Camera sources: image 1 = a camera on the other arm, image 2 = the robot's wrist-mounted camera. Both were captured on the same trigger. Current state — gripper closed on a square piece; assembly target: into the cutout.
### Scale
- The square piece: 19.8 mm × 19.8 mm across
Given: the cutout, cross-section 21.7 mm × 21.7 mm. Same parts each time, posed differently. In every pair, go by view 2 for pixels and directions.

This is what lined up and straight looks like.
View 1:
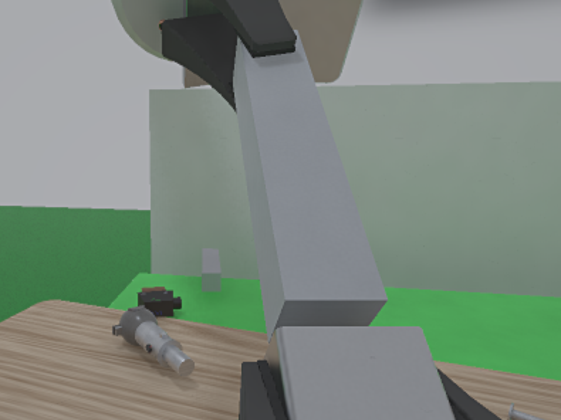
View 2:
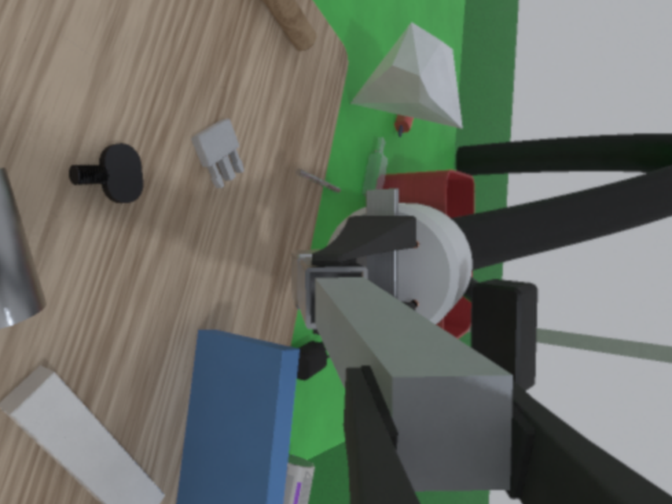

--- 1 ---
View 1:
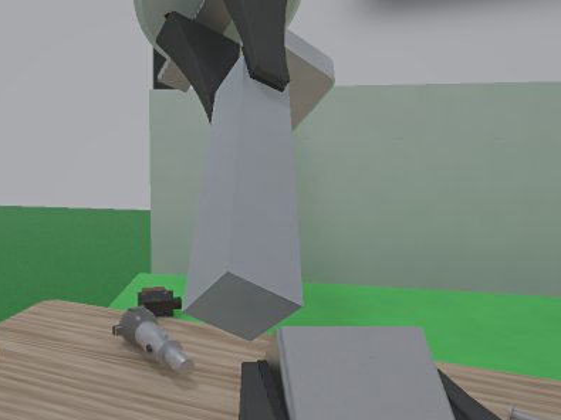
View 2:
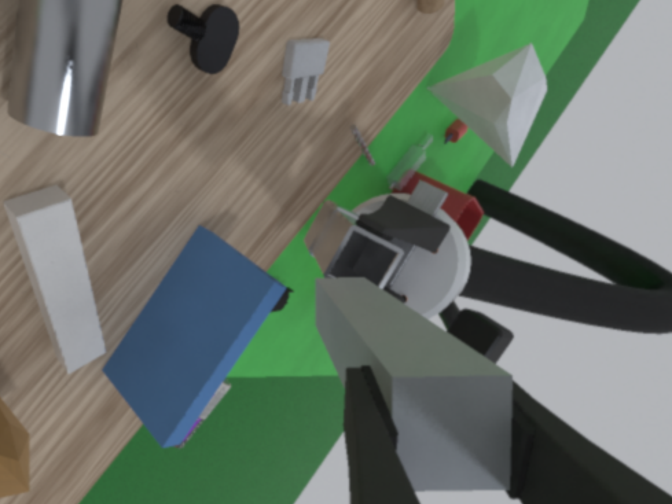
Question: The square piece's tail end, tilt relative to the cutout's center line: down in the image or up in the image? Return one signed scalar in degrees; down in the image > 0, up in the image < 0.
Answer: -9.3
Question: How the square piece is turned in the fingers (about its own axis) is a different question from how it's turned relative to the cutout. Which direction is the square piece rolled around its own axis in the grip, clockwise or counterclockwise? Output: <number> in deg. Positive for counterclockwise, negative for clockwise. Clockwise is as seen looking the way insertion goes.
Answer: 0.0
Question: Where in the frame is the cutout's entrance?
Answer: [363, 264]
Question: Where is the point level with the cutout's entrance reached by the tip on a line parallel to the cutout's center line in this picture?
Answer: [333, 290]

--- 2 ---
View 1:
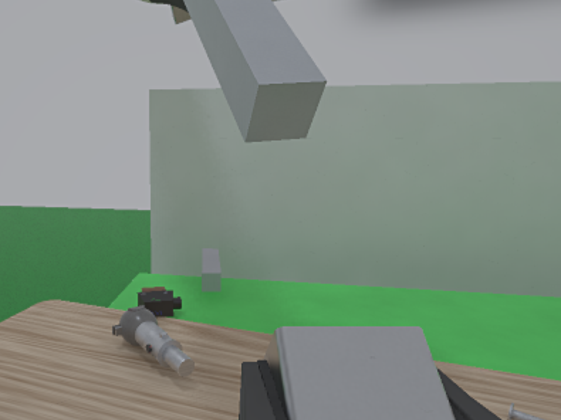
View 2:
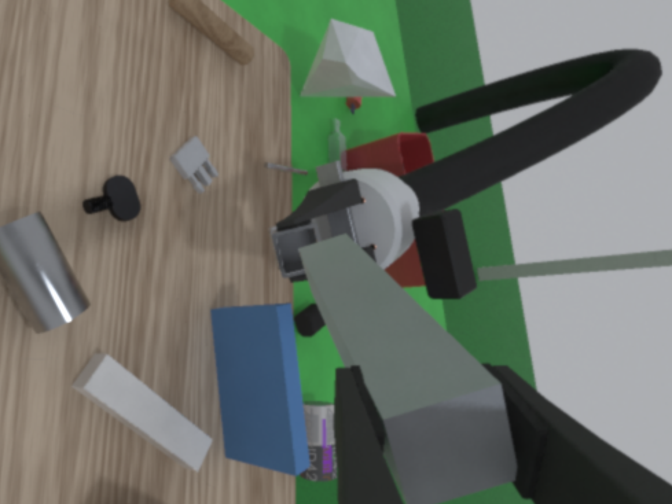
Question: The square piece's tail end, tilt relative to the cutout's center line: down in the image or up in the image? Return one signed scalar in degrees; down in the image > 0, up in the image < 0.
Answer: 10.4
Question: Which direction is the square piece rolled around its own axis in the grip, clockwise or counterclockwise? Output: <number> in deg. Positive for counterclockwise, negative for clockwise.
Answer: 16.7
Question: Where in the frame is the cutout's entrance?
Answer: [299, 251]
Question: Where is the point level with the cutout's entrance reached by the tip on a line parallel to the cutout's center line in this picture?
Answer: [309, 248]
